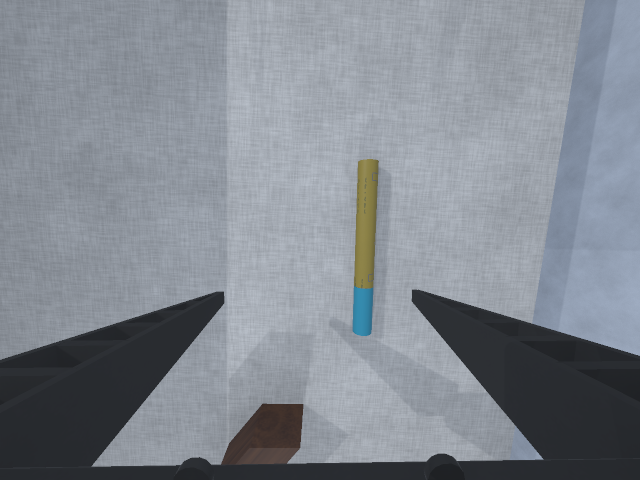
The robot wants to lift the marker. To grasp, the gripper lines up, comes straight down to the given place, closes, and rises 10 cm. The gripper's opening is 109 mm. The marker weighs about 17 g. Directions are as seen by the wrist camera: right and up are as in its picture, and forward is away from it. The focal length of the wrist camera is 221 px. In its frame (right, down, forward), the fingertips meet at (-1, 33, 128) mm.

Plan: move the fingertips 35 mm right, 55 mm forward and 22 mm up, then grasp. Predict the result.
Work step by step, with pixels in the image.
Open fingertips: (295, 253) and (426, 252)
Their height above the table: 6 mm
Way in: clear.
The fingers overlap it by 11 mm from their tips.
Width at the pads: 15 mm
Once gripped, the pads press on it head-on.
Weight: about 17 g
Center of mass: (364, 250), 2 mm horizontally from the middle of where it's gripped
The pads can hold that.
Answer: It's held firmly, and lifts cleanly.

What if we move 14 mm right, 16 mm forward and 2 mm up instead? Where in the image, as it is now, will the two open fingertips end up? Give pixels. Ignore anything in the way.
(256, 287) and (423, 285)

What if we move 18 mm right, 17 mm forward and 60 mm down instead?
(263, 382) and (429, 380)
